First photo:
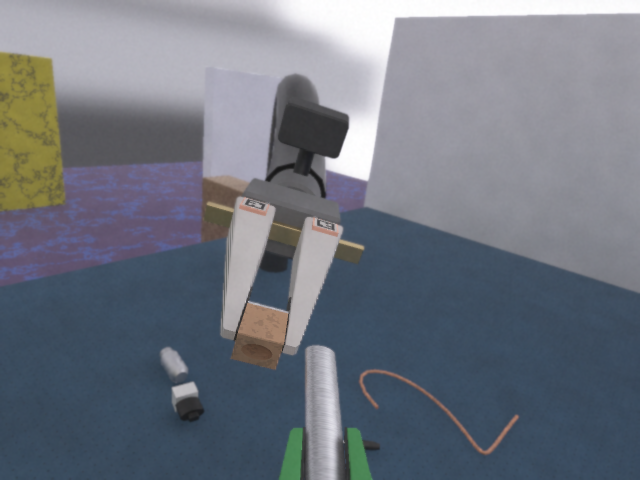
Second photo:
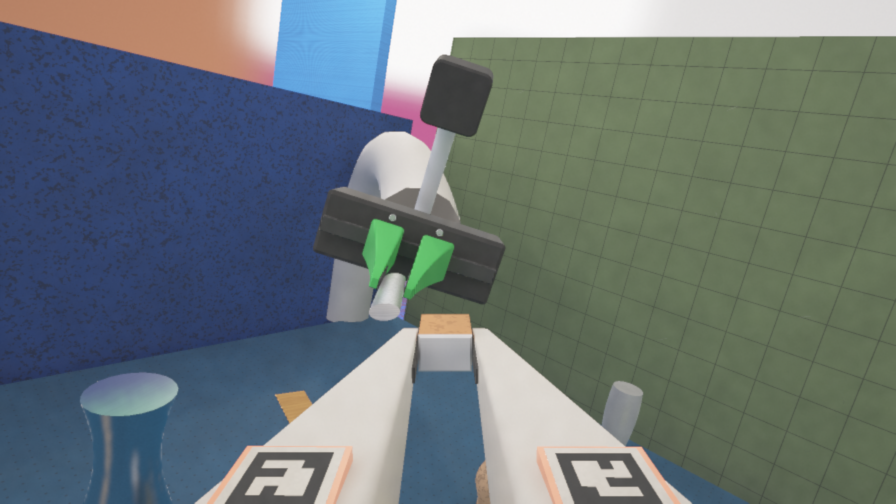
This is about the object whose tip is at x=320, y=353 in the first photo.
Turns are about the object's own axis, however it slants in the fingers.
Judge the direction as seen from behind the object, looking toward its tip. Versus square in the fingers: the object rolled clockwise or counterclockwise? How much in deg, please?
Clockwise, 20 deg
